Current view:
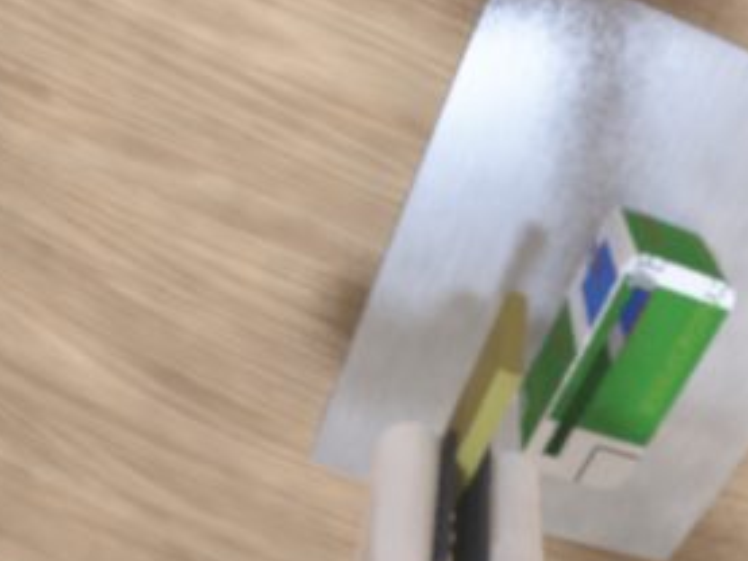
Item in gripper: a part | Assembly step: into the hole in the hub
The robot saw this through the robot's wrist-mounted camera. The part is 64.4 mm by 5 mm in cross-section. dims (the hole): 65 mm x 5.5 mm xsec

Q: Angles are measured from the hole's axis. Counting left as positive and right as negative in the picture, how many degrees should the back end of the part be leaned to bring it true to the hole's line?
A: -4°

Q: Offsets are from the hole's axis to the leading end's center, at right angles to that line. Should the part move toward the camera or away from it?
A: away

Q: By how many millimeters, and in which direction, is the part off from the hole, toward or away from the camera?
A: 18.1 mm toward the camera

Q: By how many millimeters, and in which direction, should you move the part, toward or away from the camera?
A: 18.1 mm away from the camera

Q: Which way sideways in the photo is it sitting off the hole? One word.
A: left

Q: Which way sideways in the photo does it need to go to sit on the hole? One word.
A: right

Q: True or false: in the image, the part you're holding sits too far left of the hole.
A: True

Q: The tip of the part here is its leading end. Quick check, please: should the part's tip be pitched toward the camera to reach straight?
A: Yes
